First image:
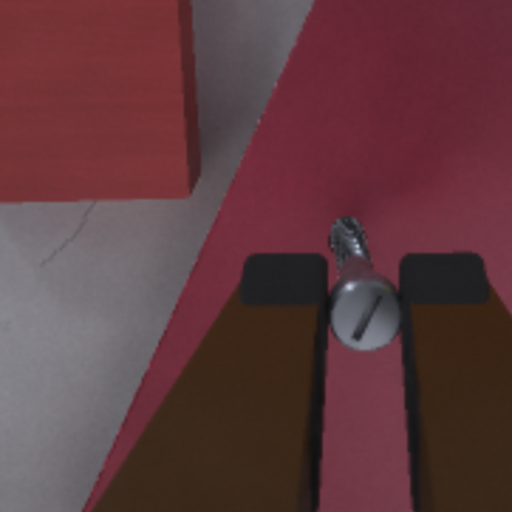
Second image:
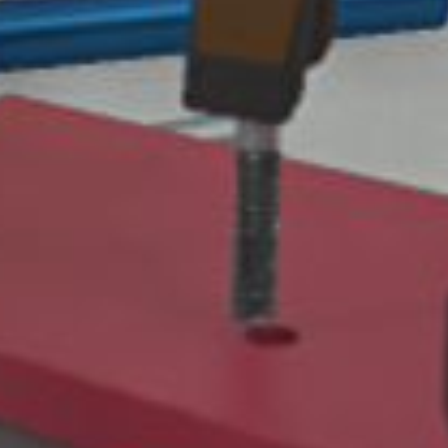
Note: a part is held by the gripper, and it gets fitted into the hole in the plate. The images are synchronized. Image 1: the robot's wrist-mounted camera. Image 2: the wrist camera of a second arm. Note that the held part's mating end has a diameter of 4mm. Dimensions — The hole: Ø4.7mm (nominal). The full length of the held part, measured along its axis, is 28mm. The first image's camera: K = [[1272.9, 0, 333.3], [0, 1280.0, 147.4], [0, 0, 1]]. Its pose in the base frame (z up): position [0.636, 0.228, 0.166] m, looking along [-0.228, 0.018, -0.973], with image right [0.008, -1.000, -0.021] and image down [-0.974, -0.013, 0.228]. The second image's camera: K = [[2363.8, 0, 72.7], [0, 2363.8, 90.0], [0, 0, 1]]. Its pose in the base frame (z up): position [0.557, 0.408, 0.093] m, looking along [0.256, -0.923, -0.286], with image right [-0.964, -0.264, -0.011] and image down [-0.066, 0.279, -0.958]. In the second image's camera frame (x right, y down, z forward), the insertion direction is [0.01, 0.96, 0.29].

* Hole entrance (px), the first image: [347, 241]
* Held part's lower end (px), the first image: [346, 231]
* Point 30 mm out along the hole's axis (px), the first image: [344, 332]
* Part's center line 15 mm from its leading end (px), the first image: [356, 273]
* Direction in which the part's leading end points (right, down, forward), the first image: [-0.06, -0.24, 0.97]
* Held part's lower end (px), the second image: [251, 317]
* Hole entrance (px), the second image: [271, 336]
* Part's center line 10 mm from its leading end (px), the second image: [256, 200]
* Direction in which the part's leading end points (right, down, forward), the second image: [-0.02, 0.98, 0.21]
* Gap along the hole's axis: 1.5 mm
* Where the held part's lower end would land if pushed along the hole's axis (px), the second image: [251, 334]
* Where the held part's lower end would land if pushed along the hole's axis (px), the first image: [346, 227]
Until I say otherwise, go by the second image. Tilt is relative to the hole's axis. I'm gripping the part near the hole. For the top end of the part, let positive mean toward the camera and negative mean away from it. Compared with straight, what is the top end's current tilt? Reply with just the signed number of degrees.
-4
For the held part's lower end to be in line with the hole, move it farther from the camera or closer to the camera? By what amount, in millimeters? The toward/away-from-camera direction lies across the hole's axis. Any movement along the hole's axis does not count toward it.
0.2 mm closer
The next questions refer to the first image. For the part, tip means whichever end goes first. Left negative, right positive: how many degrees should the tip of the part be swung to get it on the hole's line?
5°
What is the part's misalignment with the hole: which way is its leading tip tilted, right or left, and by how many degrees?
Left, 5 degrees
